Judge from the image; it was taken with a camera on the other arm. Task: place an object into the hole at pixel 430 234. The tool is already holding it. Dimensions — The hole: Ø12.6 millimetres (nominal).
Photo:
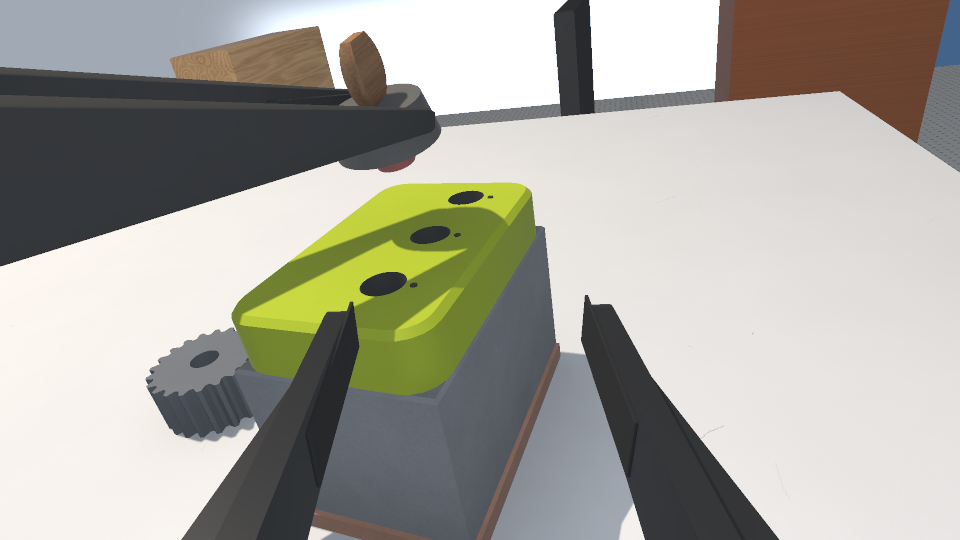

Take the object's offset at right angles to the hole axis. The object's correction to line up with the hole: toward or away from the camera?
Toward
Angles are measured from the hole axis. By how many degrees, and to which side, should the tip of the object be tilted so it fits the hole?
6° to the left
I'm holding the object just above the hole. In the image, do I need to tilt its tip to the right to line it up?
No
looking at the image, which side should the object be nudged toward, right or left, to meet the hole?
right
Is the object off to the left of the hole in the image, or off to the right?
It's off to the left.
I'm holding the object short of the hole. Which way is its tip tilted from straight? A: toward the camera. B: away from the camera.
B
